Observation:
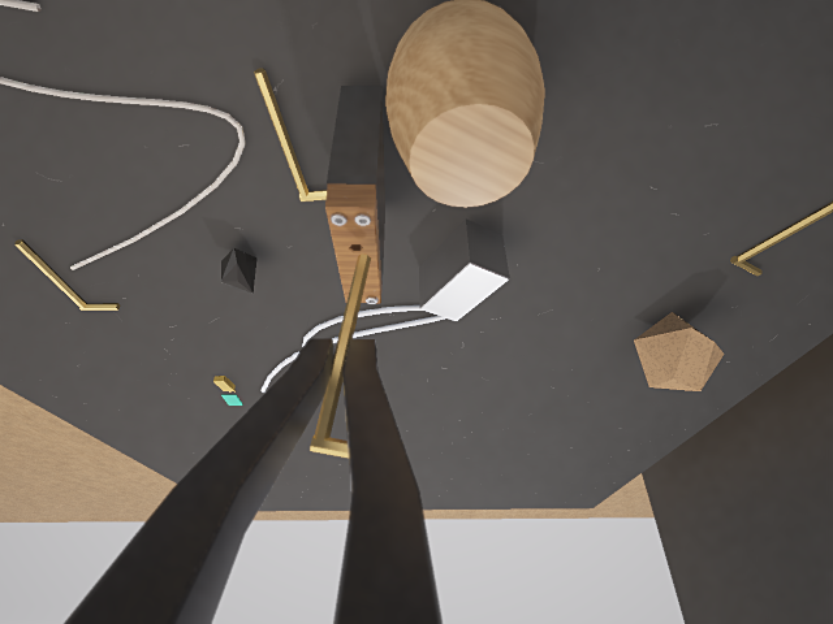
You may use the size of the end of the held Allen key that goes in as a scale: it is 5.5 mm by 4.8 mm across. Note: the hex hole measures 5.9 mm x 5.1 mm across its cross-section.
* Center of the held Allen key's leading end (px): (364, 256)
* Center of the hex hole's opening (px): (356, 248)
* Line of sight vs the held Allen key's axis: 63°
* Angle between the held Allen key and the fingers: 47°
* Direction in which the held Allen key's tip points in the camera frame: [0.17, -0.91, 0.38]
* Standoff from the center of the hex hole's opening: 6.8 mm
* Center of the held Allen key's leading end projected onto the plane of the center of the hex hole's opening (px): (365, 243)
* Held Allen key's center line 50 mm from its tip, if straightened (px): (358, 373)

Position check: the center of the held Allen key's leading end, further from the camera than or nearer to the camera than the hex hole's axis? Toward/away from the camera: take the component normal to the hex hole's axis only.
Nearer

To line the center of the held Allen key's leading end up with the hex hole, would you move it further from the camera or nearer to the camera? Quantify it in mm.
Further, 4.5 mm

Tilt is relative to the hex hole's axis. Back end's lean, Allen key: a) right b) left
b

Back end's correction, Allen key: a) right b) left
a

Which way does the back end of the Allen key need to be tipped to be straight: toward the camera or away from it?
The back end needs to be tipped toward the camera.

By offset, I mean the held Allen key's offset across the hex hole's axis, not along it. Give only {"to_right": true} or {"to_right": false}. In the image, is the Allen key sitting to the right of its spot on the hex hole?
{"to_right": true}

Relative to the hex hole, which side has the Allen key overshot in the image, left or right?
Right

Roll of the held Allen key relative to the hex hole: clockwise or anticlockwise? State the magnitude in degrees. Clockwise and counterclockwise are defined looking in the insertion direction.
Unclear from this view: probably between 16° clockwise and 25° anticlockwise. A closer look or another angle would help.
